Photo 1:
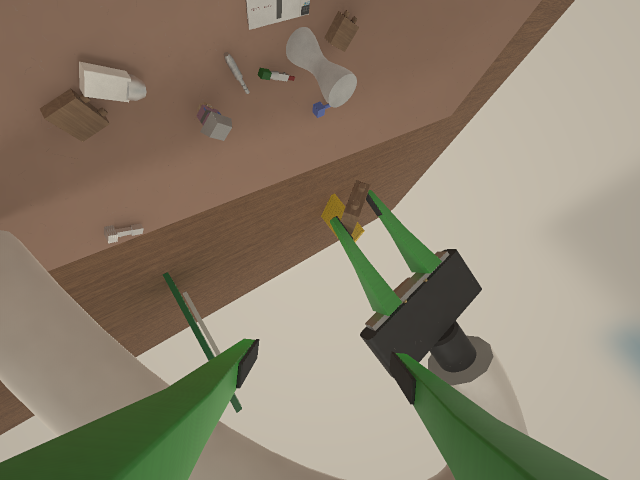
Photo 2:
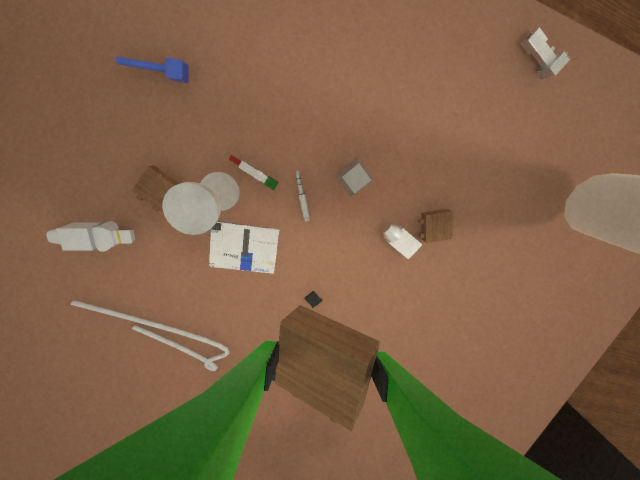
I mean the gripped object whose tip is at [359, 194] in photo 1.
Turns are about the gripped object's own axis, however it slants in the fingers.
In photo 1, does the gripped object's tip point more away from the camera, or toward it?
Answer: toward

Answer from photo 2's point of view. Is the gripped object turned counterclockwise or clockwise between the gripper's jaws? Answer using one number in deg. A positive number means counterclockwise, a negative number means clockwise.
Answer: -28

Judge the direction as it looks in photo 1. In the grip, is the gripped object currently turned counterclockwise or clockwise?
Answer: counterclockwise

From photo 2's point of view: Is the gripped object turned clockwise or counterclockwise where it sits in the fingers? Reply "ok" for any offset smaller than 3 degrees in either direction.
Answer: clockwise

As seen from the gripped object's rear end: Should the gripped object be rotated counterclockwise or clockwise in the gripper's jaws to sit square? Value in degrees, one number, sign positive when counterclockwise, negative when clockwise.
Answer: 28

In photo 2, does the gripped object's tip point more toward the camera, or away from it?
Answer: away
